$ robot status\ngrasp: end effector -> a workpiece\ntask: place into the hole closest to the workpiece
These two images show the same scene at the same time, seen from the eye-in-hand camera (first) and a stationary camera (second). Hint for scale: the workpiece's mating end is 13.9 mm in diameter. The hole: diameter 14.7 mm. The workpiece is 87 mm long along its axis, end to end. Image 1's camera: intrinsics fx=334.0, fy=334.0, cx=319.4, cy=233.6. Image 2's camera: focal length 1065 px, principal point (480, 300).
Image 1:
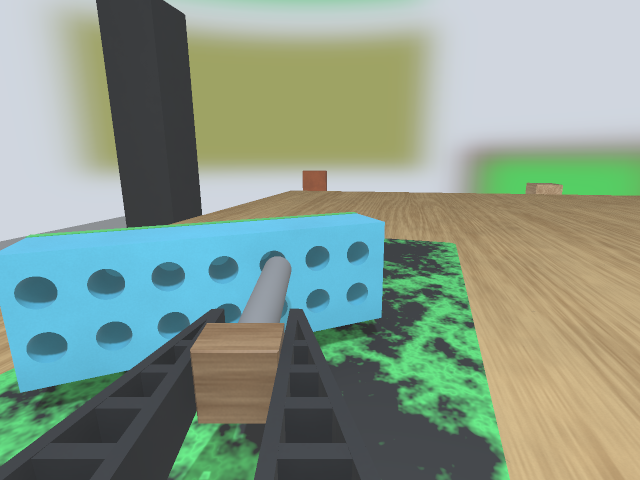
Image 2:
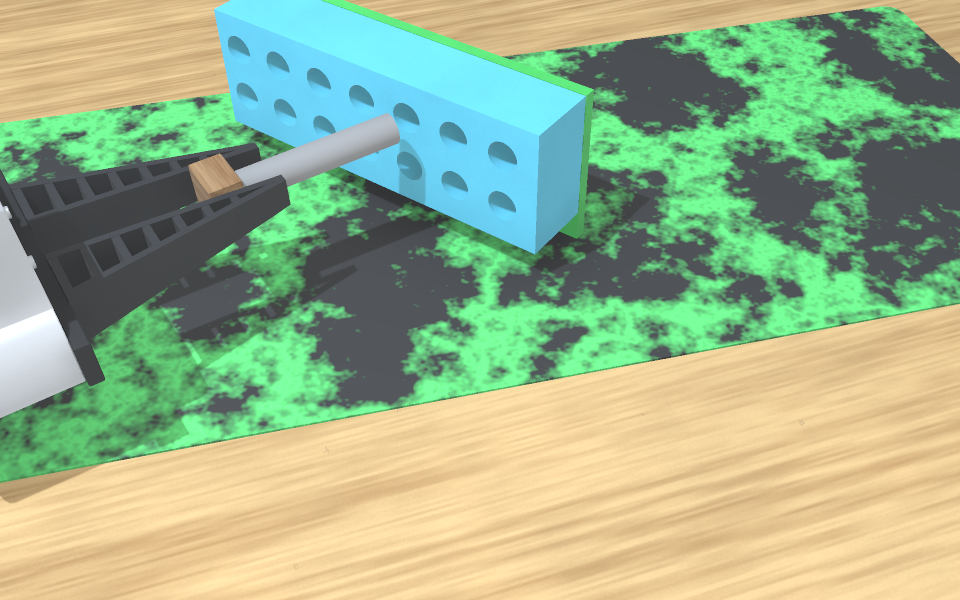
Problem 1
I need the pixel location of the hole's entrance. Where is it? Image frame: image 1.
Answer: (273, 263)

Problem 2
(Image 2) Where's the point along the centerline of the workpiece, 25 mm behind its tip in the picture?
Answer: (340, 148)

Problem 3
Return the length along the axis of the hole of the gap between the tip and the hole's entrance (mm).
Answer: 10

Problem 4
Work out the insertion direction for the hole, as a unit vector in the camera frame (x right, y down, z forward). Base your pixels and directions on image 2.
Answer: [0.58, -0.56, 0.59]

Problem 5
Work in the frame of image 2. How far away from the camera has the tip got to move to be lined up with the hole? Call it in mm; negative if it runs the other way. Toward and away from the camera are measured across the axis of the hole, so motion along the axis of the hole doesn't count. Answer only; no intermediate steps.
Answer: 0

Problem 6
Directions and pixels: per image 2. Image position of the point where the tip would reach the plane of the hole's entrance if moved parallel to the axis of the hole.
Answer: (406, 118)

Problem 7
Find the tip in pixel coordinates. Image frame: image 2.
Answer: (392, 128)

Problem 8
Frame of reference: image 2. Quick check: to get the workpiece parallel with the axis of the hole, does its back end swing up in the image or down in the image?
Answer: Down

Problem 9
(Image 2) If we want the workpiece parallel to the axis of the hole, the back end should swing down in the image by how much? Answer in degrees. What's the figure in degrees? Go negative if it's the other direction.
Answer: +14

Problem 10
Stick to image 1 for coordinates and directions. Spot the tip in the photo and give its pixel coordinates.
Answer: (277, 269)

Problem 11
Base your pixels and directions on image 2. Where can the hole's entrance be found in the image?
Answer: (406, 118)

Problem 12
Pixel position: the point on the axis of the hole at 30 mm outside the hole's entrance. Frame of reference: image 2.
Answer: (361, 150)

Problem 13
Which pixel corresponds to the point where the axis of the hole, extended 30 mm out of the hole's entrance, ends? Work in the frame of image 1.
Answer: (289, 282)

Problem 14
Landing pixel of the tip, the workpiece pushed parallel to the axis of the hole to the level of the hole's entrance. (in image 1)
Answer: (273, 263)

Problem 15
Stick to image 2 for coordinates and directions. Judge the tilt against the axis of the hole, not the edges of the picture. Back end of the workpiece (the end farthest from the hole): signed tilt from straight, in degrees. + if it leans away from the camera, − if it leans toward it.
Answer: 17°

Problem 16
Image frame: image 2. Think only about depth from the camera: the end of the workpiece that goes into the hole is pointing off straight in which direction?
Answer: Toward the camera

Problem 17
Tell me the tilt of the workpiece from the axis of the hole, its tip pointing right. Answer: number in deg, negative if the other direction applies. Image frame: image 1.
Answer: +22

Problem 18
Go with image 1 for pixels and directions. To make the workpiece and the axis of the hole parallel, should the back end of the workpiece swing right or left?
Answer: Right
